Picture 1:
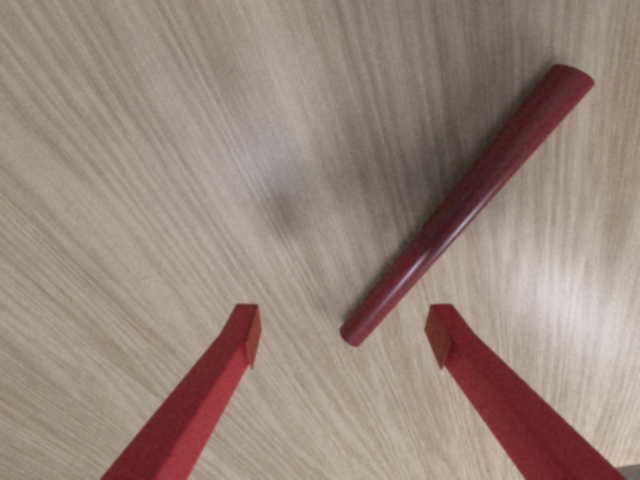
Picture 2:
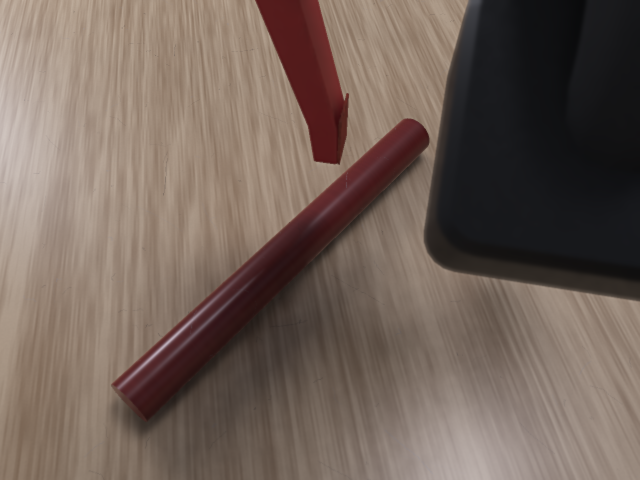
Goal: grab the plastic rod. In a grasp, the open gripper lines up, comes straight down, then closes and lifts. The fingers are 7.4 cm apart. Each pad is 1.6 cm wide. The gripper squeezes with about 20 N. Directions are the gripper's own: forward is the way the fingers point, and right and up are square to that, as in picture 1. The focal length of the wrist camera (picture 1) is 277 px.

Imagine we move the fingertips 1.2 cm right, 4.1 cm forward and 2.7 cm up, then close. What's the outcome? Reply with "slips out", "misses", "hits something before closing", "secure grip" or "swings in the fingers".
hits something before closing

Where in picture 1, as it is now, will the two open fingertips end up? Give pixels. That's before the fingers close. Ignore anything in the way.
(292, 221) and (433, 221)

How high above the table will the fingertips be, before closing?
1.6 cm
